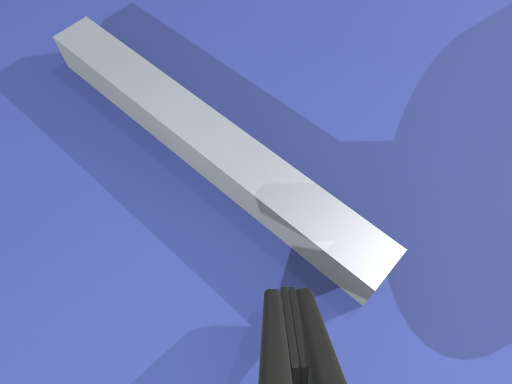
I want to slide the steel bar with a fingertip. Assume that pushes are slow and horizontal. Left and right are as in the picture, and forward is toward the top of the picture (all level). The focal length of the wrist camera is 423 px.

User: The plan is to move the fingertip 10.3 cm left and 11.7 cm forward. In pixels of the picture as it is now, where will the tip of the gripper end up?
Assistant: [50, 45]

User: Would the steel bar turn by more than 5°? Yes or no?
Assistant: No
